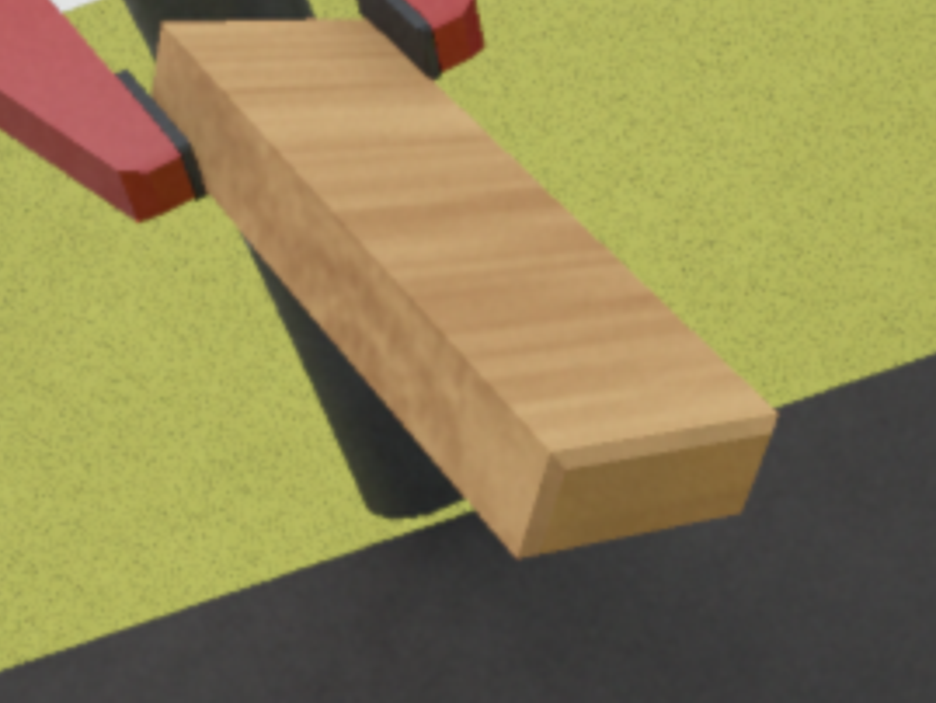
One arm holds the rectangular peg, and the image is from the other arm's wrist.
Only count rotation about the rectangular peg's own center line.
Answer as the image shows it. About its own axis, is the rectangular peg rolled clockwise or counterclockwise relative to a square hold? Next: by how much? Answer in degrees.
26 degrees clockwise
